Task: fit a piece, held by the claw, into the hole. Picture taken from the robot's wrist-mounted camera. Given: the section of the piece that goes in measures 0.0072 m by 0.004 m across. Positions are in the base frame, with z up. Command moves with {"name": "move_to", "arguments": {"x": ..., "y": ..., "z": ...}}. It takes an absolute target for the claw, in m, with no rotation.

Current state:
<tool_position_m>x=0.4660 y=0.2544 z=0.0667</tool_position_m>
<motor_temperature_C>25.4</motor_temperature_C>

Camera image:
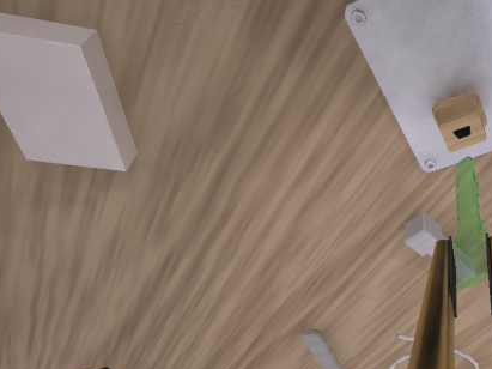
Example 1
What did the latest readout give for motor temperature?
25.4 C
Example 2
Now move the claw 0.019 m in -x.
{"name": "move_to", "arguments": {"x": 0.4470, "y": 0.2544, "z": 0.0667}}
